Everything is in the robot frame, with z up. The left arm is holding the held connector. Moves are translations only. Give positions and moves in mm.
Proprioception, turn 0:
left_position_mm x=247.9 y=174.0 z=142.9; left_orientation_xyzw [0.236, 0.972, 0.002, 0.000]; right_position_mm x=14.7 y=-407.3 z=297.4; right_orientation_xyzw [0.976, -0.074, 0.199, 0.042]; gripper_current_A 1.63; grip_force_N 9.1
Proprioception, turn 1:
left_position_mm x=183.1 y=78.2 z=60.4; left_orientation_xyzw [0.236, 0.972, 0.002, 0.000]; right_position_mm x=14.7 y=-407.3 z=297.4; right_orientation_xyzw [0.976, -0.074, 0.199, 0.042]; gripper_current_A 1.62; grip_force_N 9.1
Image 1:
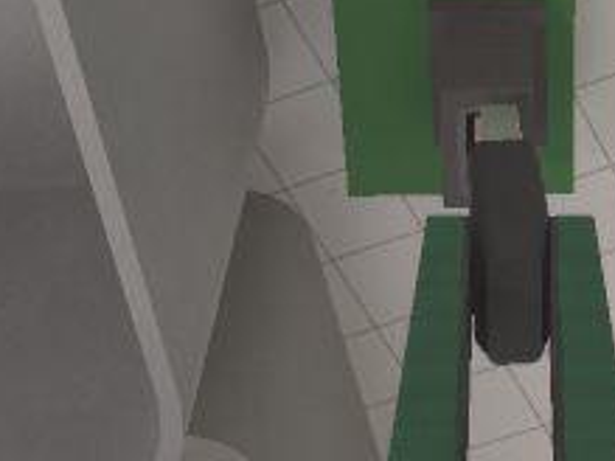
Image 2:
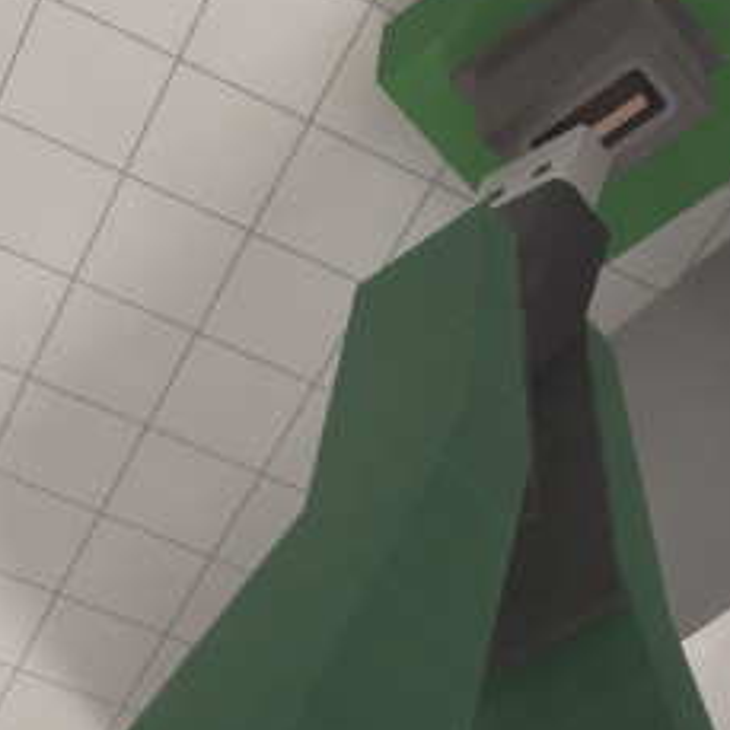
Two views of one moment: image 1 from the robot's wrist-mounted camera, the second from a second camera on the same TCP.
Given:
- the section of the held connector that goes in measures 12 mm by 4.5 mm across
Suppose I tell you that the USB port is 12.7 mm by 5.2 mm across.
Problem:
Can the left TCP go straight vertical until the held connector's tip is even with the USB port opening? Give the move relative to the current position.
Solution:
x=0.0 y=0.0 z=-5.3
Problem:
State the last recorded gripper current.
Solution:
1.62 A
